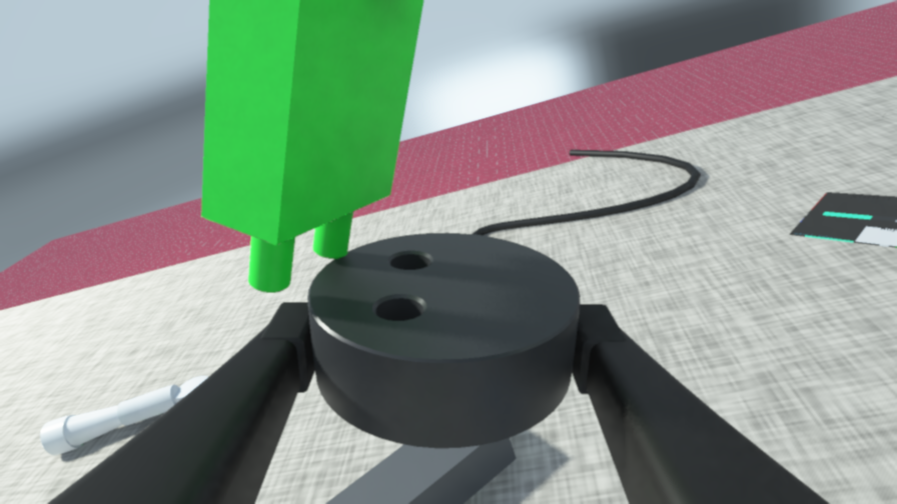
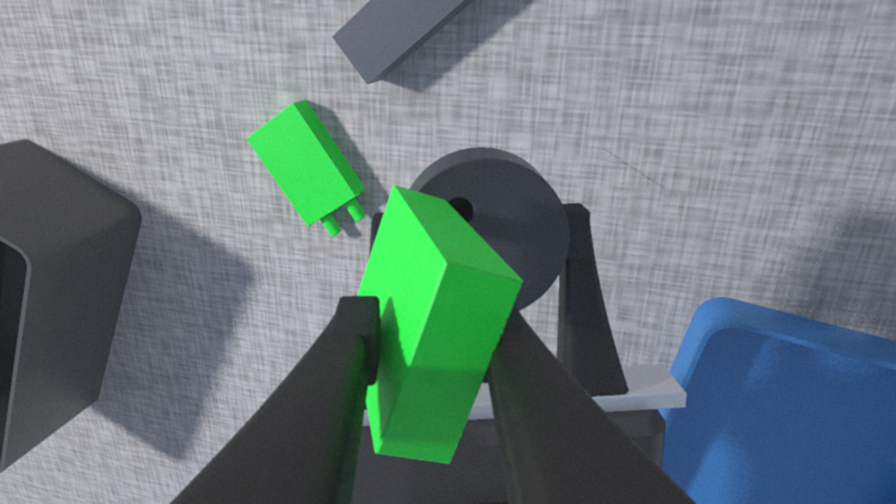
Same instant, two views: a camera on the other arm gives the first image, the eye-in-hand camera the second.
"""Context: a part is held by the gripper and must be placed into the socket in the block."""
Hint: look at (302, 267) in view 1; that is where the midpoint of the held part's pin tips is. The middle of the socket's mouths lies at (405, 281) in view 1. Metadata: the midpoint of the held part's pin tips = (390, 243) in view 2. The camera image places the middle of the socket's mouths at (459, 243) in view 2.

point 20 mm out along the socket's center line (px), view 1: (402, 173)
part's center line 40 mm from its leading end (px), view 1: (328, 36)
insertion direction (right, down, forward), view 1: [-0.01, 0.91, 0.41]
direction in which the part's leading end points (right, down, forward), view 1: [-0.20, 0.90, 0.38]
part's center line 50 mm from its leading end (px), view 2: (426, 322)
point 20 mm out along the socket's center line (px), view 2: (464, 272)
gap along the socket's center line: 2 mm
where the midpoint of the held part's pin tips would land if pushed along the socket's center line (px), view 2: (391, 240)
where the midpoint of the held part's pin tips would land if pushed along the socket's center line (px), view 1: (303, 276)
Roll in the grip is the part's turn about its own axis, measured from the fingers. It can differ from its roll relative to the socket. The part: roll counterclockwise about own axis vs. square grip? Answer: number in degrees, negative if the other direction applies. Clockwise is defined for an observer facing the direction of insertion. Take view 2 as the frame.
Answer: -20
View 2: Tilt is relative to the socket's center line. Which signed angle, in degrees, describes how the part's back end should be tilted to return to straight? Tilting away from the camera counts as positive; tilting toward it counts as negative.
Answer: +2°
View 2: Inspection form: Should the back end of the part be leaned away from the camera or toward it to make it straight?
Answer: The back end should be leaned 2° away from the camera.
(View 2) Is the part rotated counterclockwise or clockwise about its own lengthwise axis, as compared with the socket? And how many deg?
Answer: clockwise, 20 deg
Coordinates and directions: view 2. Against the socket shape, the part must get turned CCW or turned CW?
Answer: CCW
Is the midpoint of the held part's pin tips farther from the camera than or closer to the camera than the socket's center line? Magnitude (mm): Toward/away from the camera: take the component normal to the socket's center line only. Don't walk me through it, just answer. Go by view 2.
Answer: closer, 1 mm
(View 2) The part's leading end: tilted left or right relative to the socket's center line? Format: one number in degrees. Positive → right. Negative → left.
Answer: -11
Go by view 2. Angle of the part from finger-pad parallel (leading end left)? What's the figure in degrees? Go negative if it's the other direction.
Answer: 11
